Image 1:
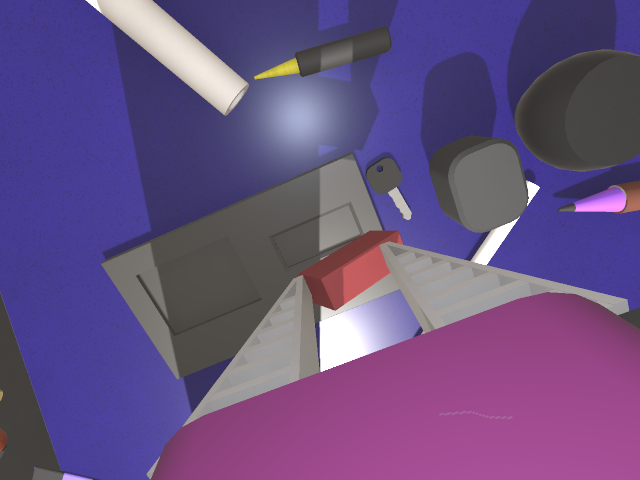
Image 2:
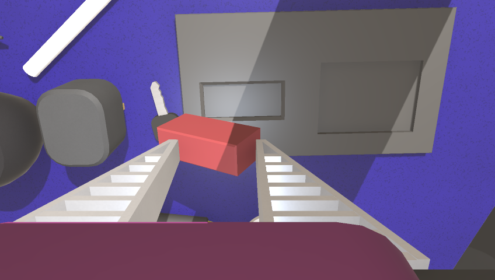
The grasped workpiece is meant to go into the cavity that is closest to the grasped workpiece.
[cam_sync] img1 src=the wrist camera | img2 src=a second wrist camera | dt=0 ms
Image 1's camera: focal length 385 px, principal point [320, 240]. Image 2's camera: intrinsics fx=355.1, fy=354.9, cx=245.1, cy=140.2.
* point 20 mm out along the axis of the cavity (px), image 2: [242, 110]
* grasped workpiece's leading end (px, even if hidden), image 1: [340, 264]
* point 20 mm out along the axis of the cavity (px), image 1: [319, 248]

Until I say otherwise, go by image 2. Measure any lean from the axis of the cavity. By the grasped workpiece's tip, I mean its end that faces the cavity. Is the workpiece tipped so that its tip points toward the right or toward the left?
Its tip points toward the right.

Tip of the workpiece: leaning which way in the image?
Right
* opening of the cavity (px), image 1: [317, 238]
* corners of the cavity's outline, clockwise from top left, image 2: [202, 85], [281, 83], [281, 117], [204, 118]
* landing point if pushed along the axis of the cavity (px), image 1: [331, 230]

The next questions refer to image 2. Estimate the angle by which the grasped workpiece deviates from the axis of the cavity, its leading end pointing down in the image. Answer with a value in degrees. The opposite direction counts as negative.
-3.9

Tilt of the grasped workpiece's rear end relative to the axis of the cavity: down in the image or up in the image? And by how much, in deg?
3.9° down
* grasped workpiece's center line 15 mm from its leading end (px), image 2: [203, 145]

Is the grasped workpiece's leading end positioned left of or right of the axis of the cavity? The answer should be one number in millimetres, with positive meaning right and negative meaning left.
-9

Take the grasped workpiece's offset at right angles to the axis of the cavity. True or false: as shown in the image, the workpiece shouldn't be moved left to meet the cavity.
True
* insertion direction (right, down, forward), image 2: [0.00, -0.35, 0.94]

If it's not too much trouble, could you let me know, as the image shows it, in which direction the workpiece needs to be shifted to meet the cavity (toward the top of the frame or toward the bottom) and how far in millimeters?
Toward the top of the frame, 1 mm

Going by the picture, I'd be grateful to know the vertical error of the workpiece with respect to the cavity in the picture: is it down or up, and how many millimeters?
Down, 1 mm
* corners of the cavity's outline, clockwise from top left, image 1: [272, 238], [348, 205], [362, 237], [287, 268]
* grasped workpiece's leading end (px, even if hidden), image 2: [222, 133]
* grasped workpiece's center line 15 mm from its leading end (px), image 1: [359, 267]
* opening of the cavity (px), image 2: [242, 101]
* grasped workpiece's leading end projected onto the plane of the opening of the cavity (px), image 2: [227, 103]

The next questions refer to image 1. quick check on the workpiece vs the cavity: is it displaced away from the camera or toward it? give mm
toward the camera, 3 mm
